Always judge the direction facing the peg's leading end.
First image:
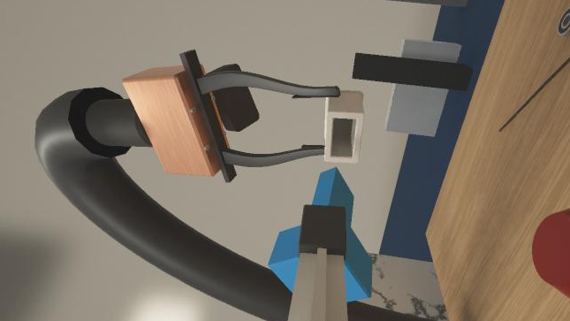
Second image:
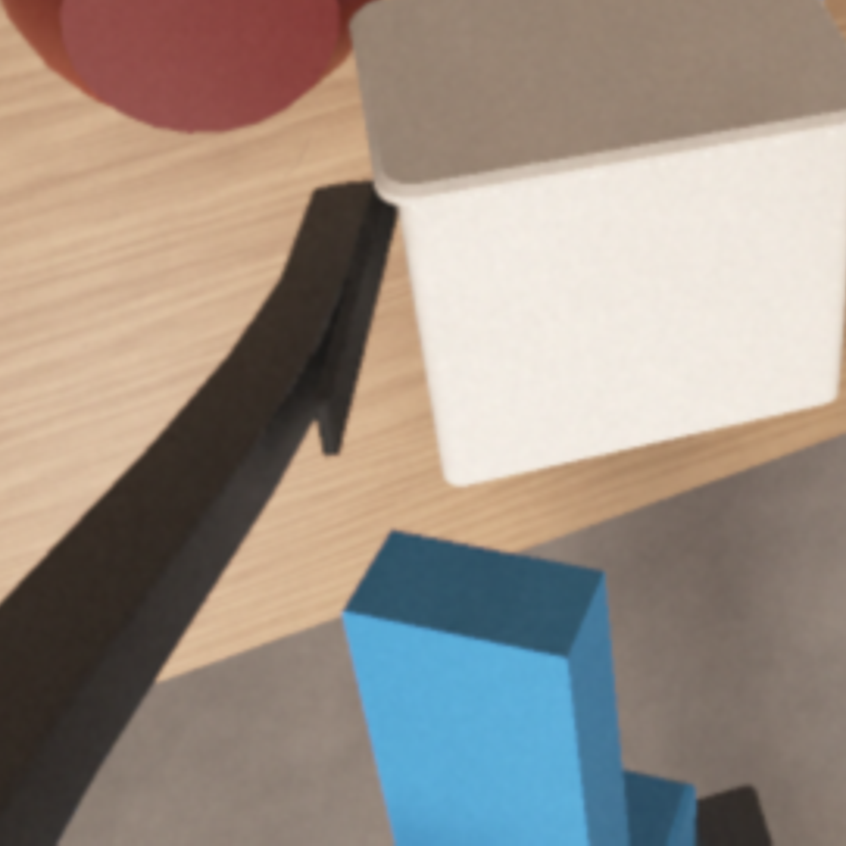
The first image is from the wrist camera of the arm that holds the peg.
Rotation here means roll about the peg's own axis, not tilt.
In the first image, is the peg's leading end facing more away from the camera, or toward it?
away

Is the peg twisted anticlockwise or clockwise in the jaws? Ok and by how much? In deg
31° clockwise

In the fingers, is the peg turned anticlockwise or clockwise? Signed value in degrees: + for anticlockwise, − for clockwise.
-31
